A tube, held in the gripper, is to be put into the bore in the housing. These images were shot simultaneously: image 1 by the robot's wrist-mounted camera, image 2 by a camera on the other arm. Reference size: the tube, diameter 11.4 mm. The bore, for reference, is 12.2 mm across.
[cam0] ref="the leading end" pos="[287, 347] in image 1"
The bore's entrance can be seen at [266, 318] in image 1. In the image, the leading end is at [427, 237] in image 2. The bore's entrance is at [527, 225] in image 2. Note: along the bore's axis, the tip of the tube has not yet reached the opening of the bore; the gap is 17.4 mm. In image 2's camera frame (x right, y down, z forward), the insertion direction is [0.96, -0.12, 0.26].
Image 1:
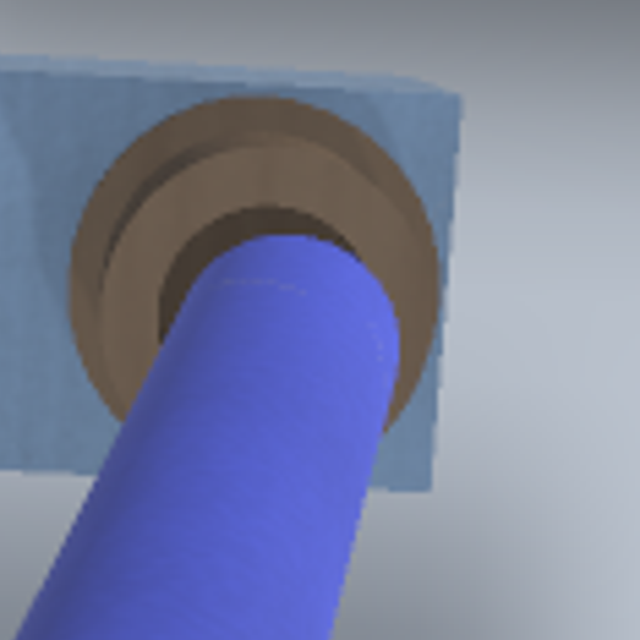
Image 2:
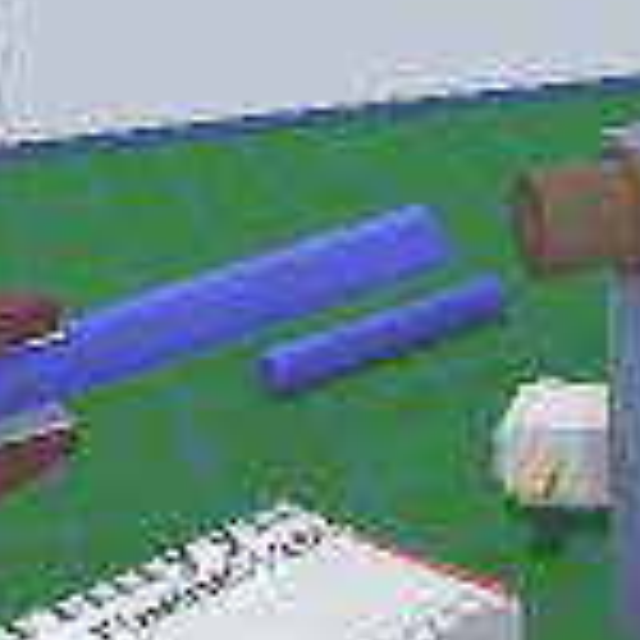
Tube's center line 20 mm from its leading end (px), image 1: [244, 461]
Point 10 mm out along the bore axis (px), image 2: [470, 233]
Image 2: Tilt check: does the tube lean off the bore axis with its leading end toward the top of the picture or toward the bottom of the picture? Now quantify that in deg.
10 degrees up
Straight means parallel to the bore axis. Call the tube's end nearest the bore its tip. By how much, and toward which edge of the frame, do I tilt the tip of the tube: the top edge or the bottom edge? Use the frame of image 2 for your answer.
10° toward the bottom edge
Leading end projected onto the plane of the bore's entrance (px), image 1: [271, 313]
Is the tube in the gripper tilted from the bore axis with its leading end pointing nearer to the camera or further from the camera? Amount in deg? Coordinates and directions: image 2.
6 degrees further
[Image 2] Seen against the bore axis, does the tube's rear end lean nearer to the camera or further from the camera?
Nearer
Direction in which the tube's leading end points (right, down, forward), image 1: [0.14, -0.46, 0.88]
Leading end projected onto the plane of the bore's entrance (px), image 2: [526, 223]
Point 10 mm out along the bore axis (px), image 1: [275, 337]
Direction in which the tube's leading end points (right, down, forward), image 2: [0.89, -0.29, 0.36]
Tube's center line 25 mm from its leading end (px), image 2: [288, 283]
